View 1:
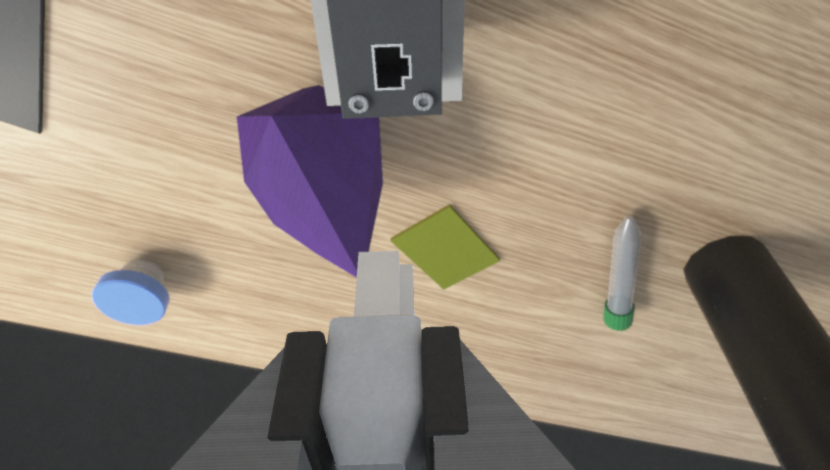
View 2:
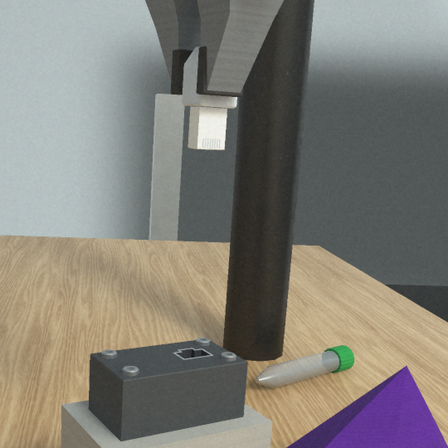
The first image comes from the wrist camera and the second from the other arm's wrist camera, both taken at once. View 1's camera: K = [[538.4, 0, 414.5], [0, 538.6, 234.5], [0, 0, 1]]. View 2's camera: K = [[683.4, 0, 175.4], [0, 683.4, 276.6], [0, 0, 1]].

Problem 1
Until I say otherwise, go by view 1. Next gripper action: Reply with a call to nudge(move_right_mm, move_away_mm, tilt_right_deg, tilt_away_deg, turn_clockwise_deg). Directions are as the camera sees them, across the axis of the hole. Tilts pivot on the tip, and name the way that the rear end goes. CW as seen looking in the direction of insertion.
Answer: nudge(0.0, 0.0, 0, 0, 0)
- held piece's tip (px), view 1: [381, 274]
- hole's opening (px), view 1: [388, 67]
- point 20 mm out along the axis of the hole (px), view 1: [387, 103]
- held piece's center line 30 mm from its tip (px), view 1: [375, 441]
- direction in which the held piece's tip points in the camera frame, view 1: [-0.02, -0.68, 0.73]
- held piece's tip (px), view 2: [206, 149]
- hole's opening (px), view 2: [193, 354]
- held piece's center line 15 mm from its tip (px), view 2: [208, 106]
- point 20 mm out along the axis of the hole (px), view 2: [196, 304]
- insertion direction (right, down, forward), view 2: [-0.05, 0.97, 0.23]
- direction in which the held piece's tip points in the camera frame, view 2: [-0.06, 0.97, 0.22]
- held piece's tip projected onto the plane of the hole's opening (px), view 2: [193, 354]
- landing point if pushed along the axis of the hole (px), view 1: [388, 67]
